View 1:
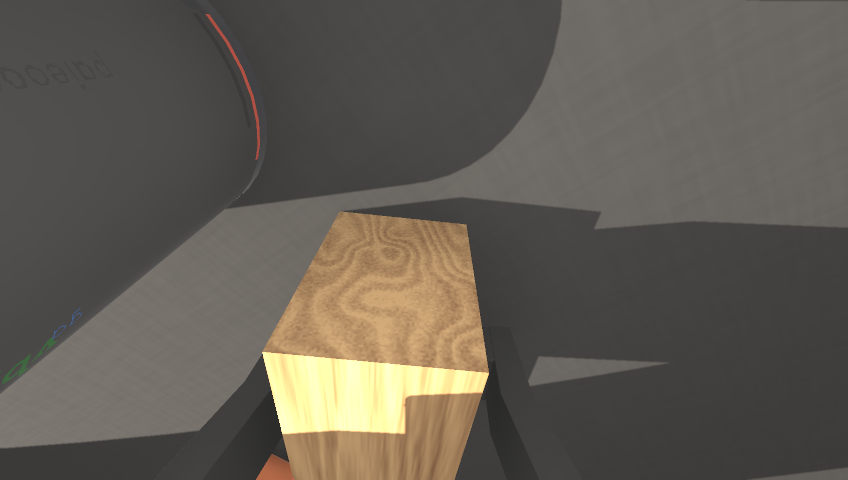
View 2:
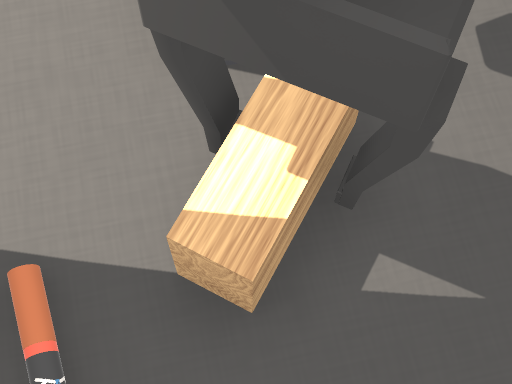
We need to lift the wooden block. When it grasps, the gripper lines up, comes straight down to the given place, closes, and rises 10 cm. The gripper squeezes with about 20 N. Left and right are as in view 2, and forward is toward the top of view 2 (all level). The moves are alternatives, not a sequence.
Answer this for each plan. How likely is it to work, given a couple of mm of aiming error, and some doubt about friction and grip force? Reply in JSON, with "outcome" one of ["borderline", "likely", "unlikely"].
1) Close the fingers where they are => {"outcome": "likely"}
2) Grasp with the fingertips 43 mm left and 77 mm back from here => {"outcome": "unlikely"}
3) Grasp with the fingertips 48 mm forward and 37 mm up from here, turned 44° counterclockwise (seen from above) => {"outcome": "unlikely"}
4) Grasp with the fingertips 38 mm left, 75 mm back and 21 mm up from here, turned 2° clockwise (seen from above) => {"outcome": "borderline"}
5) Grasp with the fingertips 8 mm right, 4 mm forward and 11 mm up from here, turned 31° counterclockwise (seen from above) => {"outcome": "unlikely"}
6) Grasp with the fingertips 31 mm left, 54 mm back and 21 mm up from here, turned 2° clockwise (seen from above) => {"outcome": "likely"}
